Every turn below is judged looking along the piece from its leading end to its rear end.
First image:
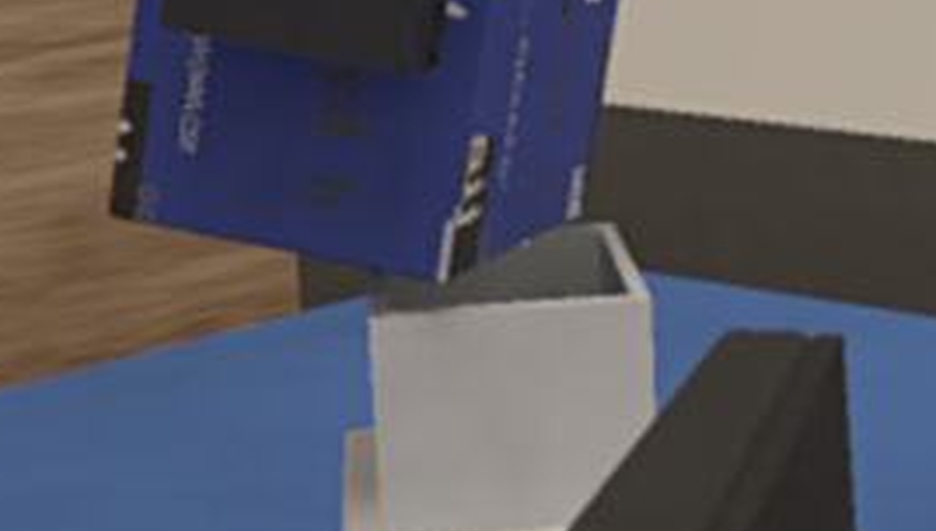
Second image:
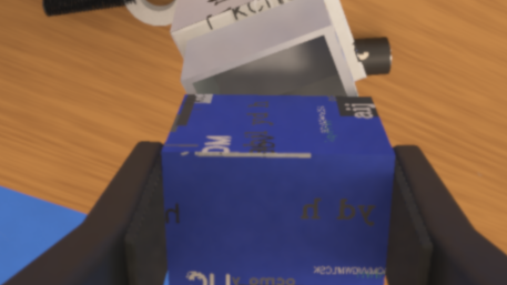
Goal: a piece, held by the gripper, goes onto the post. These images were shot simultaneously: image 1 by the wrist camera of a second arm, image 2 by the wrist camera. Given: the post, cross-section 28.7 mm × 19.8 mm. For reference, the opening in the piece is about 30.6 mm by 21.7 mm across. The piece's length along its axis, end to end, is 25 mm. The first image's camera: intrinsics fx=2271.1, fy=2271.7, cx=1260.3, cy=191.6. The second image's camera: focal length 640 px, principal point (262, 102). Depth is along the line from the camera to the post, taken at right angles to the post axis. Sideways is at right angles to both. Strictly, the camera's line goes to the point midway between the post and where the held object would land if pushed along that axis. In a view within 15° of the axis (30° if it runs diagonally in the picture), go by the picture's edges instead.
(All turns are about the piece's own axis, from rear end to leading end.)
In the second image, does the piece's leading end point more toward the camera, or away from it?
Away
